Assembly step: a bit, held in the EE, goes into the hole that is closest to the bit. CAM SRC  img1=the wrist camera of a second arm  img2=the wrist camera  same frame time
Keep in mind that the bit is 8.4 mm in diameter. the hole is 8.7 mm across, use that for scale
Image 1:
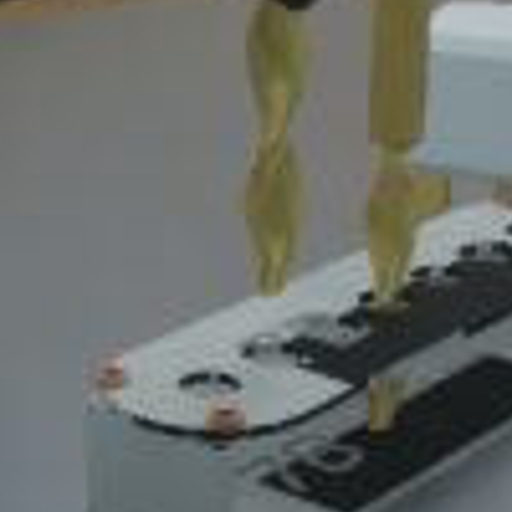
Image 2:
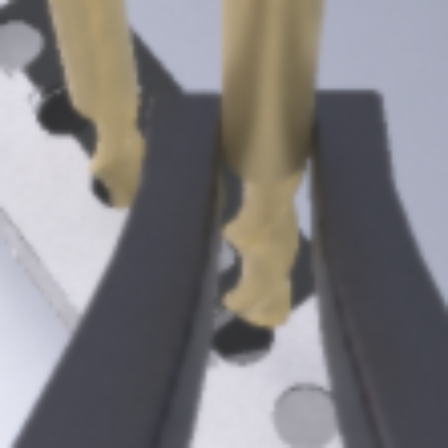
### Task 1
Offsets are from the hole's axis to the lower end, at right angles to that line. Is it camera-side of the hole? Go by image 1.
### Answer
Yes.
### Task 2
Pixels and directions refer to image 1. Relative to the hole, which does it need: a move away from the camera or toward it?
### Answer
away
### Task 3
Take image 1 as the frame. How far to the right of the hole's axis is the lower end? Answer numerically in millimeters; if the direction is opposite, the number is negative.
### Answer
-0.2
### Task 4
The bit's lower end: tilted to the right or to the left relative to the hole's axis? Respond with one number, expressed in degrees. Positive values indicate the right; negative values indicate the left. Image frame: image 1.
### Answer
0
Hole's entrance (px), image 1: (272,353)
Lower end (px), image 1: (272,284)
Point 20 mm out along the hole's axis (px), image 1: (275,217)
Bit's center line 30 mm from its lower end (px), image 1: (276,68)
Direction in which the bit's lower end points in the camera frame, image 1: [0.00, 0.89, 0.46]
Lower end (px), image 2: (256,309)
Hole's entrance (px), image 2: (241,333)
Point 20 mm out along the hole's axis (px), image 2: (240,275)
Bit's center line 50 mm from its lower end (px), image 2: (267,120)
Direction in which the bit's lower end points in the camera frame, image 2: [0.00, 0.45, 0.89]
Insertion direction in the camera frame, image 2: [0.02, 0.46, 0.89]
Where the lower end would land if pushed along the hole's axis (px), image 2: (256,339)
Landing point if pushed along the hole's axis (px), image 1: (270,359)
